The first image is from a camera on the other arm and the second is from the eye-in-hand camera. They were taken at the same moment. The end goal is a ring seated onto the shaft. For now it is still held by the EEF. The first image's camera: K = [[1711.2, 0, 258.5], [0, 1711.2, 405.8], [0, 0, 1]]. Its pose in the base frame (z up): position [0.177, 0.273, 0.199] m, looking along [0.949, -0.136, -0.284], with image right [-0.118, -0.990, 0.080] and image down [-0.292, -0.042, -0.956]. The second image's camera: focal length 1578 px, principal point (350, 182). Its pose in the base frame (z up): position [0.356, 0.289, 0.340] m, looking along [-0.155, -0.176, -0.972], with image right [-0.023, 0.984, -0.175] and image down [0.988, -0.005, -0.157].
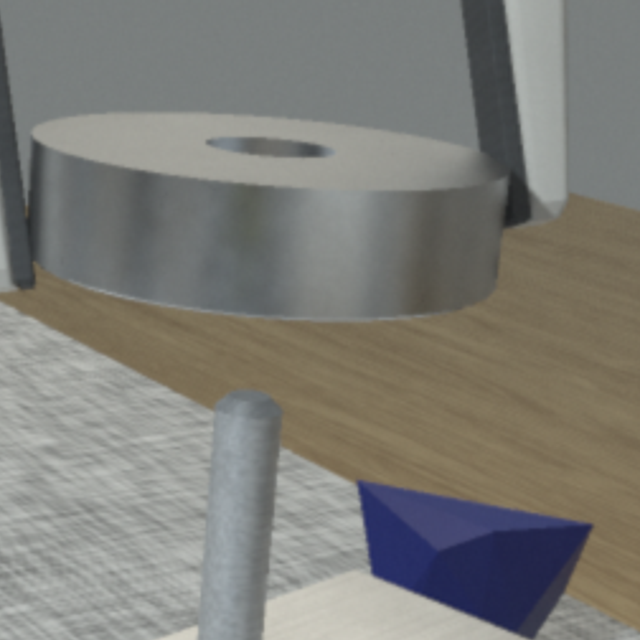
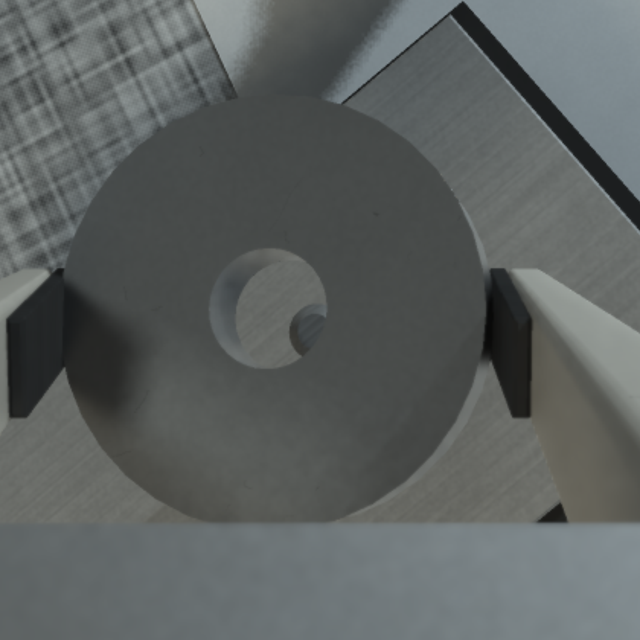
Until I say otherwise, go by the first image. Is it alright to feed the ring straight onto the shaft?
Yes. It's lined up and straight, so slide it straight on.
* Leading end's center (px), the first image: (262, 263)
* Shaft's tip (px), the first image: (249, 395)
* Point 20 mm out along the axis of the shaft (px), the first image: (265, 202)
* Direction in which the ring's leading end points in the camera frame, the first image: [-0.08, 0.96, 0.29]
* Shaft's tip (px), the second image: (314, 331)
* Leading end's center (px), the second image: (290, 316)
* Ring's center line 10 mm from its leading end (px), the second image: (270, 309)
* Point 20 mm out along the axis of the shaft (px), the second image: (278, 319)
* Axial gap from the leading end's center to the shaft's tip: 14 mm
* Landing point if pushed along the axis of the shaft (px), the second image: (314, 325)
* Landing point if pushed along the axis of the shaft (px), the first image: (250, 397)
